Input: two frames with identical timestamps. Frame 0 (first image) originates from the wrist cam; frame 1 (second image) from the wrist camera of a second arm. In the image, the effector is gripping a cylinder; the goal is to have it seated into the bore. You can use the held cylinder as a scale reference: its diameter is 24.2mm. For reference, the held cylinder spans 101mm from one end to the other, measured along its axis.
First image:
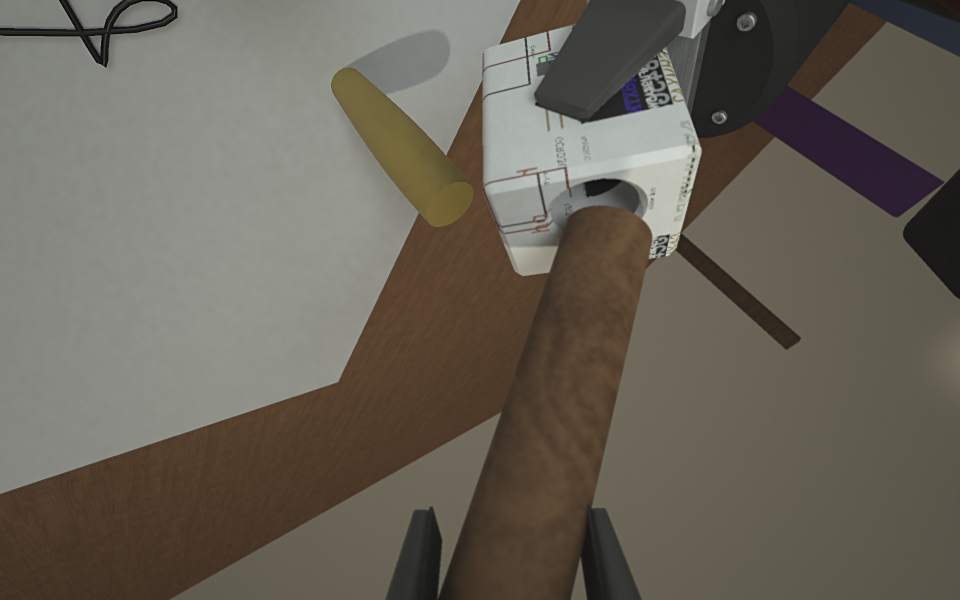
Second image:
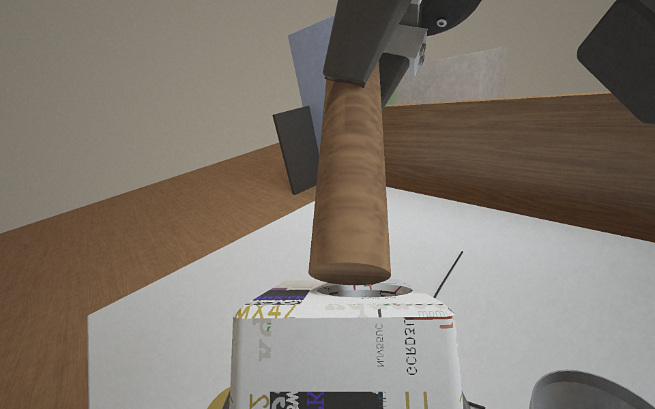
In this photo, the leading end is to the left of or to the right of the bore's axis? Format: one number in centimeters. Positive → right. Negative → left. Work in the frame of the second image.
-0.42
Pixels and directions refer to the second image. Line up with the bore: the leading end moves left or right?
right
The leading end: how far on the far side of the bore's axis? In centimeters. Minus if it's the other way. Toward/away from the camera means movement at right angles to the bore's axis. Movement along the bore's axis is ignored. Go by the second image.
-0.30
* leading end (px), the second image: (349, 275)
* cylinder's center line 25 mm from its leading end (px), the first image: (585, 310)
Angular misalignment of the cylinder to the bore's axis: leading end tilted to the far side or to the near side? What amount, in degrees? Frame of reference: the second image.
21 degrees to the near side
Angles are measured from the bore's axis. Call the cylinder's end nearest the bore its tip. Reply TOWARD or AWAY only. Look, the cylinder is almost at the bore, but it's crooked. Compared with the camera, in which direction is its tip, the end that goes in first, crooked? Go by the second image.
TOWARD
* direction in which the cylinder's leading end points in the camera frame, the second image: [-0.05, 0.86, -0.50]
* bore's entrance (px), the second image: (363, 289)
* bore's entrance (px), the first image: (595, 213)
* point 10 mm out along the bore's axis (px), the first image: (600, 243)
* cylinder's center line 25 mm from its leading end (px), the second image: (350, 201)
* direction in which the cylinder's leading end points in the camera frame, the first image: [0.35, -0.85, 0.40]
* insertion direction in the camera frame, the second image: [0.02, 0.99, -0.17]
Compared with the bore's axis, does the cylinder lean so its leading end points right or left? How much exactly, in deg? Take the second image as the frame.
2 degrees left
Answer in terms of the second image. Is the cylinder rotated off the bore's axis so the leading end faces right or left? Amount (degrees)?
2 degrees left
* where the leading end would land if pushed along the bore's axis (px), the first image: (605, 221)
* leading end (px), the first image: (607, 234)
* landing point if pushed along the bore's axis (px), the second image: (349, 290)
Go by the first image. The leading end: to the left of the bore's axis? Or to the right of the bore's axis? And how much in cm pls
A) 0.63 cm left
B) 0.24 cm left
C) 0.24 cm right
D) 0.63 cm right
C
